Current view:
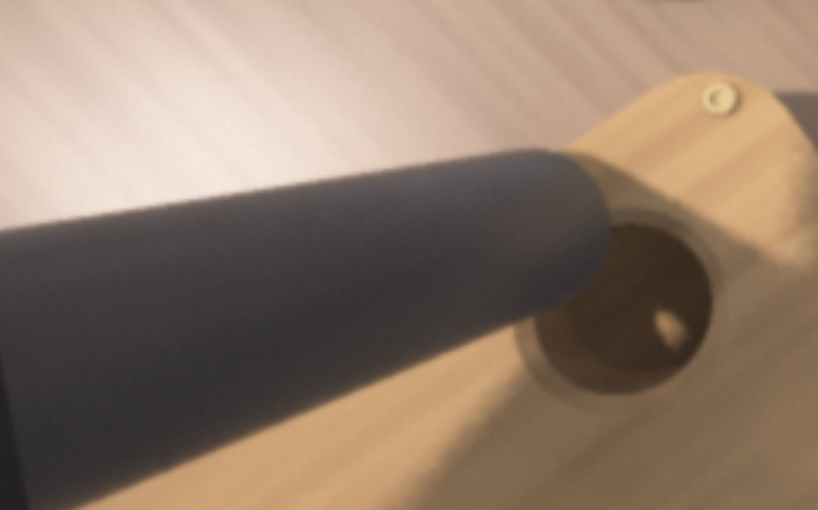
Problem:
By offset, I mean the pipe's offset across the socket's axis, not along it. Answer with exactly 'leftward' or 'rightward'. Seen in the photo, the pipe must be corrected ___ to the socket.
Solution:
rightward
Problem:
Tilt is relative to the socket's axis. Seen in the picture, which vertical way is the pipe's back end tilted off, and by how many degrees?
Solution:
Down, 7°
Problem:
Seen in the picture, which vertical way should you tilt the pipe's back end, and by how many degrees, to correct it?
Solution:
Up, 7°
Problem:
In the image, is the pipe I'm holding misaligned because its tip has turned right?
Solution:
Yes
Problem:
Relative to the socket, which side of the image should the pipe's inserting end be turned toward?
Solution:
Left
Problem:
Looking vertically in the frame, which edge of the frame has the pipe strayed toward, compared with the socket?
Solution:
The top edge
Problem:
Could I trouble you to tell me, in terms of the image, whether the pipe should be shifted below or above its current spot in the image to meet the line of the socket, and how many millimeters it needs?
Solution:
Below, 9.2 mm
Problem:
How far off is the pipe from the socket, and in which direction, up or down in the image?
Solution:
9.2 mm up
